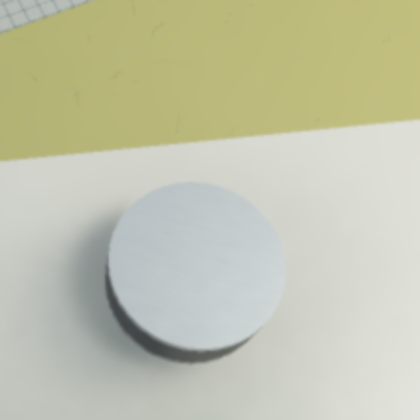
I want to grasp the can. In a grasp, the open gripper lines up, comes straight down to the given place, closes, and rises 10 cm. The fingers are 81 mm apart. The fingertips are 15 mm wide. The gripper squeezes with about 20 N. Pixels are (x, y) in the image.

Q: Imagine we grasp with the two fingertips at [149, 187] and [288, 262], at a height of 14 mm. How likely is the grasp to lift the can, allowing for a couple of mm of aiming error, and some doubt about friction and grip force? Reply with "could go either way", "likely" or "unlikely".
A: could go either way
